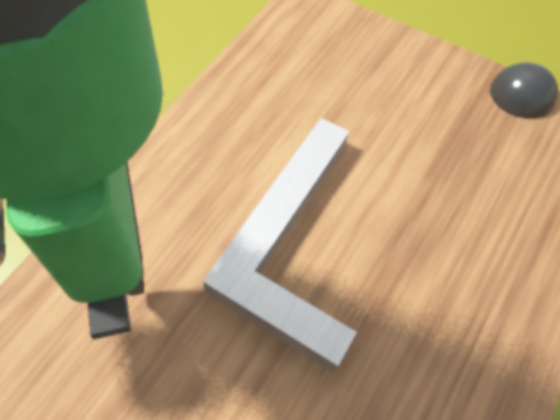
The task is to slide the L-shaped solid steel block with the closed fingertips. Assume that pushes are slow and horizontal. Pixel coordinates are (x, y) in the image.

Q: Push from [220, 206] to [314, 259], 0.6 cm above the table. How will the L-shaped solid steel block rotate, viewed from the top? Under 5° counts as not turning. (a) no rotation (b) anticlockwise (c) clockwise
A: a
